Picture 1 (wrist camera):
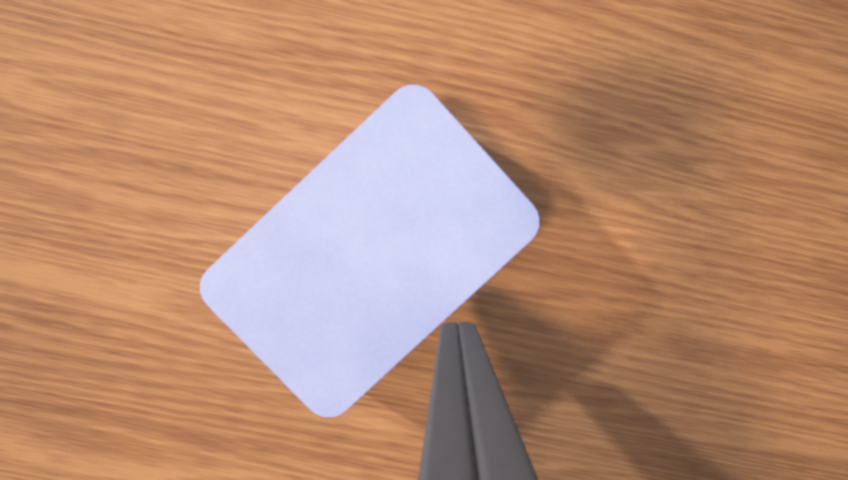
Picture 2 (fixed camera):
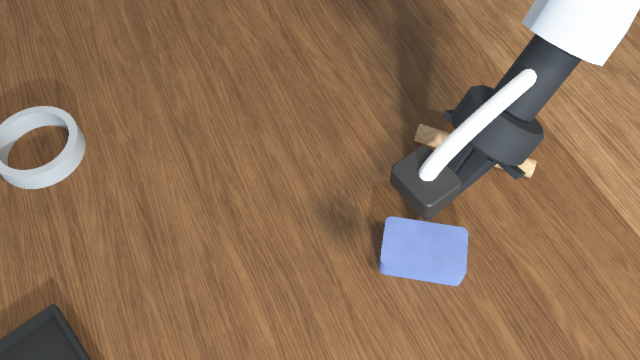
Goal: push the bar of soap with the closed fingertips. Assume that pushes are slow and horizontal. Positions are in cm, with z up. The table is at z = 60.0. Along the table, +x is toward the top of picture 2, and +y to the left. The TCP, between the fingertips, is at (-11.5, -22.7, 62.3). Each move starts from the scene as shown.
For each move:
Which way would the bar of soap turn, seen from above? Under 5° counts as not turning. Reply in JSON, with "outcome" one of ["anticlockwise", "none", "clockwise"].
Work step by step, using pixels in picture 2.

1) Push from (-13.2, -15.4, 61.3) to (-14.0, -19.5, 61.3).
Center of mass: (423, 250)
Path: (350, 238) to (392, 245)
The line of the push goes through the center of mass.
That leaves almost no lever to turn it.
Answer: {"outcome": "none"}

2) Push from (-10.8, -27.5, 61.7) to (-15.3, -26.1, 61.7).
Center of mass: (423, 250)
Path: (470, 214) to (462, 255)
Looking along the push, its line passes 3.7 cm left of the center of mass.
Pushing on the left turns it clockwise.
Answer: {"outcome": "clockwise"}

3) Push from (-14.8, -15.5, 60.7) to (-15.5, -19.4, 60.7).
Center of mass: (423, 250)
Path: (351, 256) to (391, 262)
Looking along the push, its line passes 1.5 cm right of the center of mass.
Pushing on the right turns it counterclockwise.
Answer: {"outcome": "anticlockwise"}

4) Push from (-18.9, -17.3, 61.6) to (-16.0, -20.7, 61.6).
Center of mass: (423, 250)
Path: (372, 292) to (406, 262)
Looking along the push, its line passes 0.1 cm left of the center of mass.
The fingertip meets that side 39° from head-on, so it slides along it, and the force ends up left of the center of mass.
That turns it clockwise.
Answer: {"outcome": "clockwise"}

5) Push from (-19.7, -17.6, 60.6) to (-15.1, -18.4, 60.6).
Center of mass: (423, 250)
Path: (375, 304) to (381, 258)
Looking along the push, its line passes 3.9 cm left of the center of mass.
Pushing on the left turns it clockwise.
Answer: {"outcome": "clockwise"}

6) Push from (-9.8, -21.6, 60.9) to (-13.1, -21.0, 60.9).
Center of mass: (423, 250)
Path: (410, 209) to (407, 239)
Looking along the push, its line passes 1.6 cm right of the center of mass.
Pushing on the right turns it counterclockwise.
Answer: {"outcome": "anticlockwise"}
